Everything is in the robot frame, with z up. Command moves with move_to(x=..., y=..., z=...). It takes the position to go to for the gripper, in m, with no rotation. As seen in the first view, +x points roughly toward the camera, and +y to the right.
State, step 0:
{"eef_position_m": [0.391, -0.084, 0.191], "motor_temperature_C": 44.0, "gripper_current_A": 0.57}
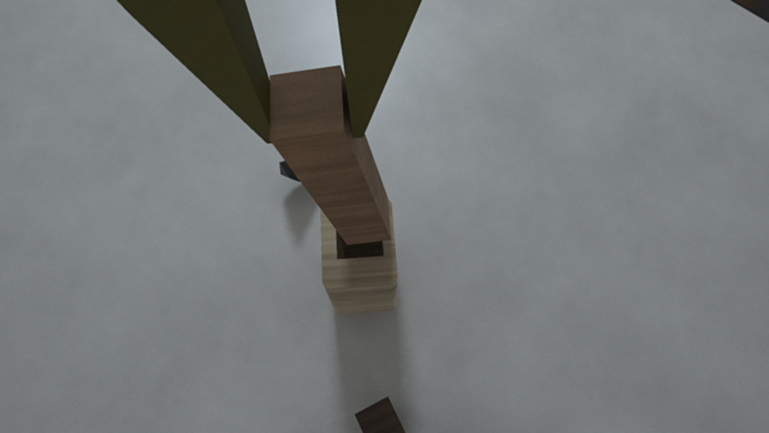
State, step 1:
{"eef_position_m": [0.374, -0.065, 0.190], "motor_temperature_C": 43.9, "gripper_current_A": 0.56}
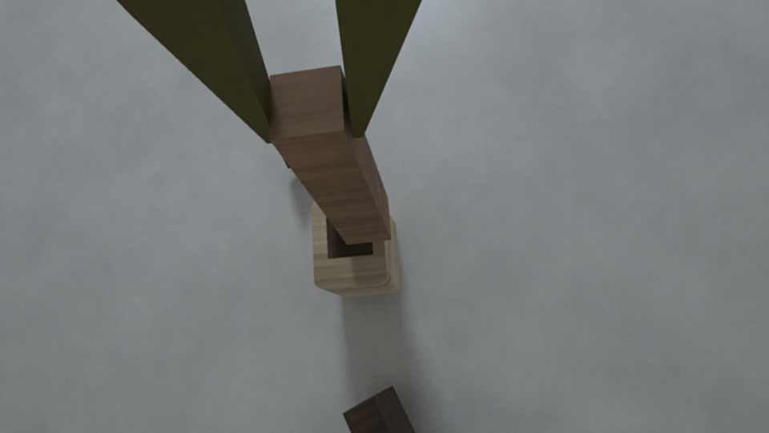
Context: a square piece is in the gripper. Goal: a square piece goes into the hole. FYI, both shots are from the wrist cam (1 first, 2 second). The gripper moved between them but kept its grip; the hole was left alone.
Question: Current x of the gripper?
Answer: 0.374 m

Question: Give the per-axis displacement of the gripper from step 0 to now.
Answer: [-0.017, 0.019, -0.001]

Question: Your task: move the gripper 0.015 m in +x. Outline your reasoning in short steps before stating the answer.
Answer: Now at [0.374, -0.065, 0.190]
Move by [0.015, 0.000, 0.000]
x: 0.374 + 0.015 = 0.389
y: -0.065 + 0.000 = -0.065
z: 0.190 + 0.000 = 0.190
Answer: move_to(x=0.389, y=-0.065, z=0.190)
